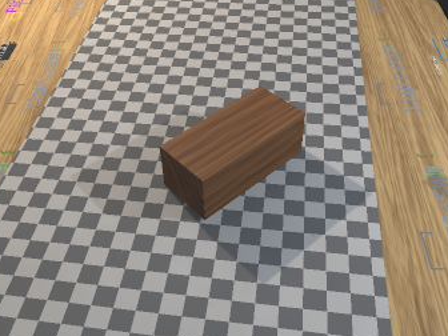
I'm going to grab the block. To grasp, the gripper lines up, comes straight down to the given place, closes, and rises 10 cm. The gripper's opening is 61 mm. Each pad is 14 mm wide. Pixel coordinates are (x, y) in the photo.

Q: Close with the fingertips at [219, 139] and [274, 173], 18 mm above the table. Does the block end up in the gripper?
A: No
